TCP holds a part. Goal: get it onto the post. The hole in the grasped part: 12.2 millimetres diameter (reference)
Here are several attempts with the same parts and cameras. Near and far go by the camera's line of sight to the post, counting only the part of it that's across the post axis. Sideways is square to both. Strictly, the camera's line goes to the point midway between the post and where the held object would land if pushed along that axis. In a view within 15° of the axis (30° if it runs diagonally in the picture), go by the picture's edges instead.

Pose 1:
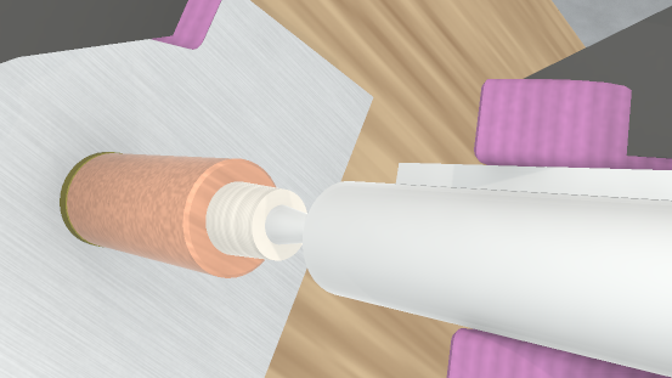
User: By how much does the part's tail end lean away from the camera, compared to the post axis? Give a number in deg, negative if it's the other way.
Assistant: -2
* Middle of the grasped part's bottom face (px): (345, 237)
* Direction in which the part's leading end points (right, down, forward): [-0.61, 0.07, 0.79]

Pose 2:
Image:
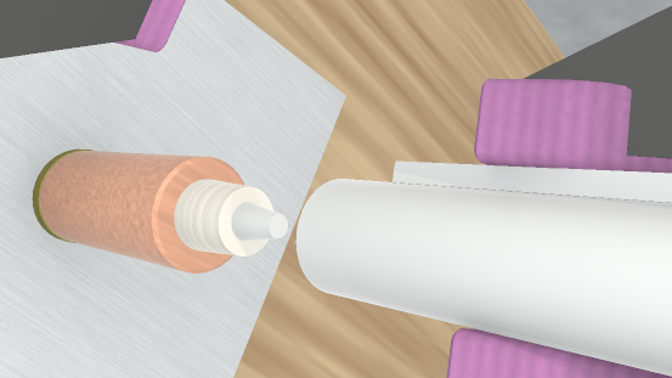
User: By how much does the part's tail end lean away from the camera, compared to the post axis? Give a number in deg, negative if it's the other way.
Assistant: 0
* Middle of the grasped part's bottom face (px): (338, 235)
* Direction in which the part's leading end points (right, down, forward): [-0.65, 0.05, 0.75]

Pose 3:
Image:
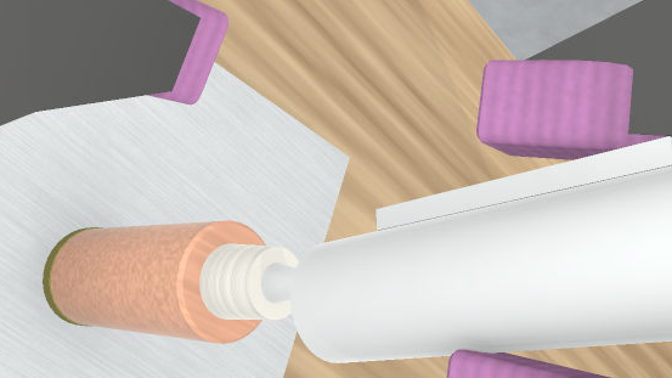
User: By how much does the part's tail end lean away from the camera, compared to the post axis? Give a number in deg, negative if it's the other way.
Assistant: 0
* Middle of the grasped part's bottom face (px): (332, 301)
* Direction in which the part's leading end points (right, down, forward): [-0.67, 0.30, 0.68]

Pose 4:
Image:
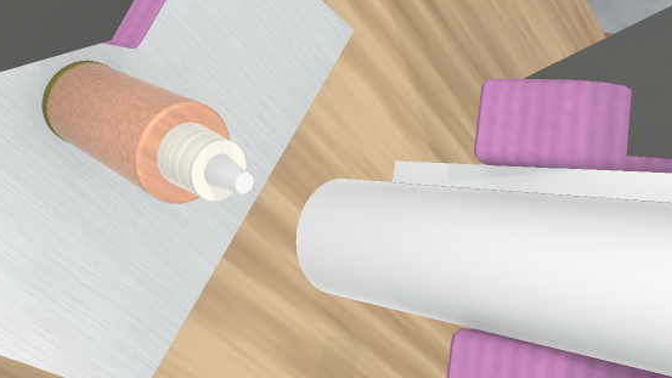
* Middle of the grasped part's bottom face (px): (338, 235)
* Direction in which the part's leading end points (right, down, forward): [-0.65, 0.05, 0.75]

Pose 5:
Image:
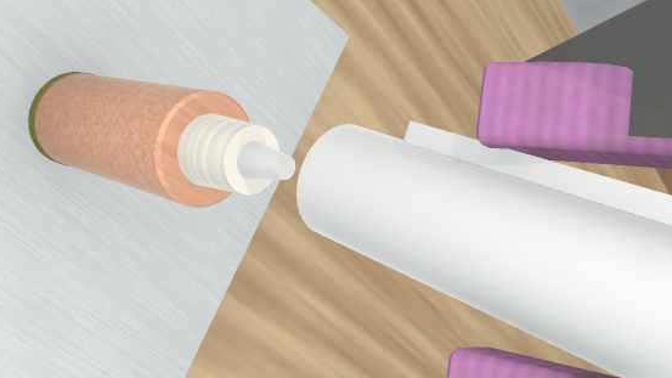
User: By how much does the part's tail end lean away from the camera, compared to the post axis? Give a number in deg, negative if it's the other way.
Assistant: 3
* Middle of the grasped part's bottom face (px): (337, 178)
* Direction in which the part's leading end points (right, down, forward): [-0.67, -0.17, 0.72]

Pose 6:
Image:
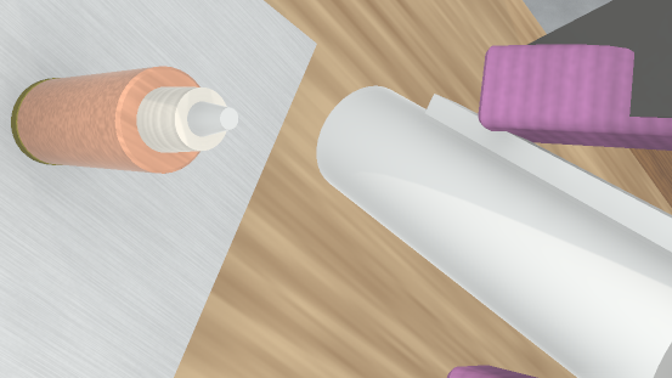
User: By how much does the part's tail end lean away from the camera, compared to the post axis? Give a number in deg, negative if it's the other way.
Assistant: -5
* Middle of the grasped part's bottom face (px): (361, 137)
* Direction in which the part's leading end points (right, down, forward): [-0.55, -0.33, 0.77]
